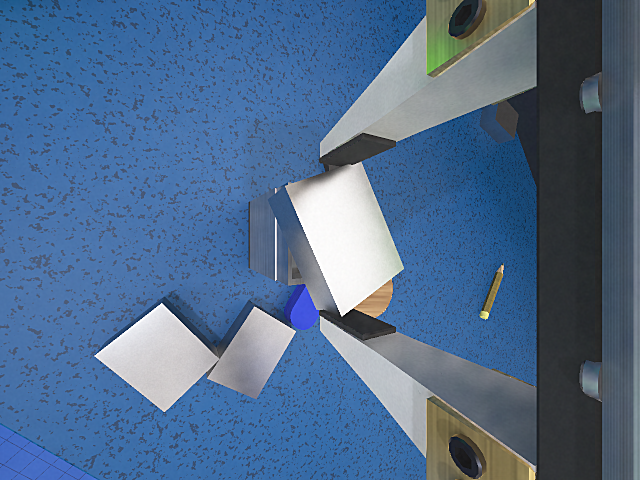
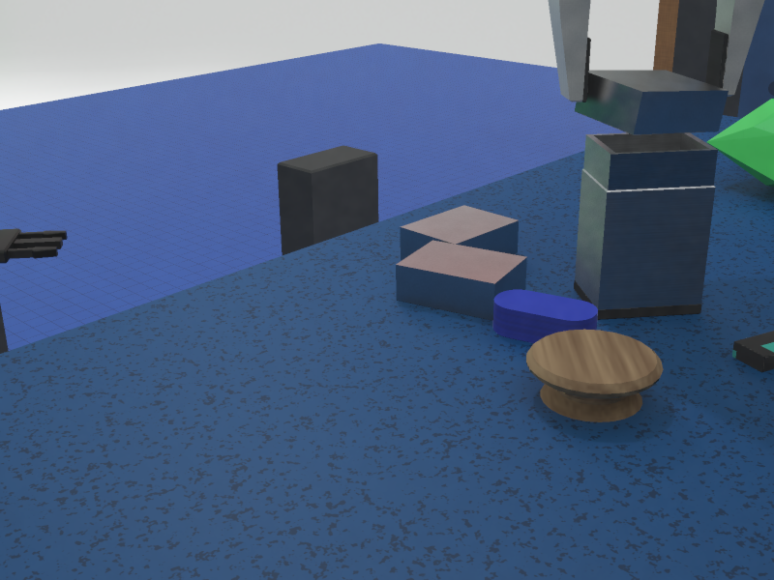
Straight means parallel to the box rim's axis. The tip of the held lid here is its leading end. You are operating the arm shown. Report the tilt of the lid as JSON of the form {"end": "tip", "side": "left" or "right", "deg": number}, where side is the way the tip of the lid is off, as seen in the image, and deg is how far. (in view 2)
{"end": "tip", "side": "left", "deg": 7}
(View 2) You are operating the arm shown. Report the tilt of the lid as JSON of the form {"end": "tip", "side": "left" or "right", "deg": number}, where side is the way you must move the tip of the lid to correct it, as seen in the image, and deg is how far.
{"end": "tip", "side": "right", "deg": 7}
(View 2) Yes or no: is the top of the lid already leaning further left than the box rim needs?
no
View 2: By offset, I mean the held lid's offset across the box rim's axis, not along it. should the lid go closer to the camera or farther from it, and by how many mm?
closer to the camera, 1 mm
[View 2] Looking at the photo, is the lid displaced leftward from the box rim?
Yes
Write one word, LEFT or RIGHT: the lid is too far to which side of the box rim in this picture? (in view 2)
LEFT
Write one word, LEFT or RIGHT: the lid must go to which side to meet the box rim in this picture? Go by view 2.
RIGHT
